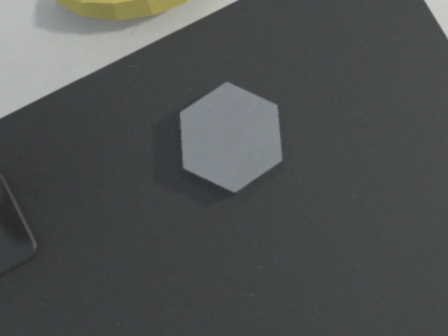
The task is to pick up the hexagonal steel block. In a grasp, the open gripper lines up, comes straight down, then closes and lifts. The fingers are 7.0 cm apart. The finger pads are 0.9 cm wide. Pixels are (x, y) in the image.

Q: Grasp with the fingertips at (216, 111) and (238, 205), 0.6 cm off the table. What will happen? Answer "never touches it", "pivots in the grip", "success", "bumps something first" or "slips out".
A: bumps something first
